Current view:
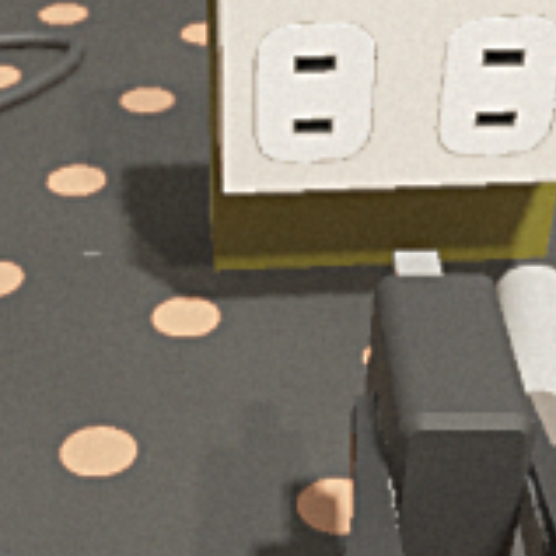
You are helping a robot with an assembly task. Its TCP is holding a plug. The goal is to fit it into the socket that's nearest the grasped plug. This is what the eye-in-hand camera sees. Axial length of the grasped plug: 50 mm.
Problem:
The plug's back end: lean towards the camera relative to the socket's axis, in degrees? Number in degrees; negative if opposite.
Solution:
1
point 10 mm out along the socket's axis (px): (320, 119)

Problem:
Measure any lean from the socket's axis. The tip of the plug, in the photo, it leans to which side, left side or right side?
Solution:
right

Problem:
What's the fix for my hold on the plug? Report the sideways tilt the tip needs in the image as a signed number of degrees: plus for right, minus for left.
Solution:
-3°
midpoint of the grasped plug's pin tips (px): (410, 291)
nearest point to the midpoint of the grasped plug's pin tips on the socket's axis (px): (361, 292)
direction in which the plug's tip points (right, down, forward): [0.00, -0.65, 0.76]
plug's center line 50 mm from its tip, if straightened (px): (475, 515)
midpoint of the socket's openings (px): (314, 95)
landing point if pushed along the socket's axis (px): (353, 94)

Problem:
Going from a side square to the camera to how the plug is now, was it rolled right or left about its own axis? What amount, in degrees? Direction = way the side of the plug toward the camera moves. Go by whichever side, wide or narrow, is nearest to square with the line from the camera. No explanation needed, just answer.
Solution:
right, 15°
